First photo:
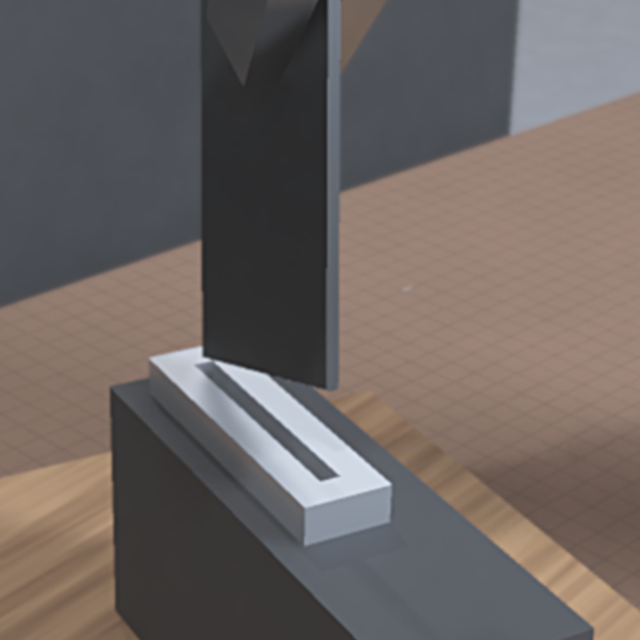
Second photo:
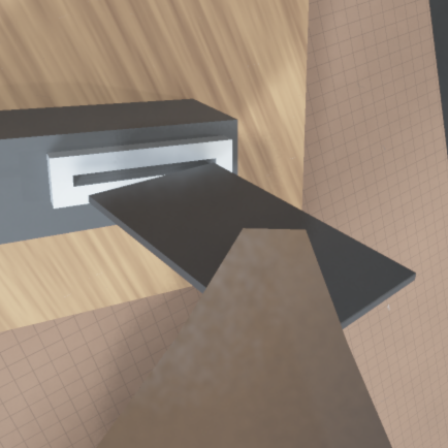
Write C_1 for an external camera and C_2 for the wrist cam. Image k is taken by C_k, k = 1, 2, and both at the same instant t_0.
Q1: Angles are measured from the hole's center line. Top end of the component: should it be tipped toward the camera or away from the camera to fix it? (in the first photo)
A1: toward
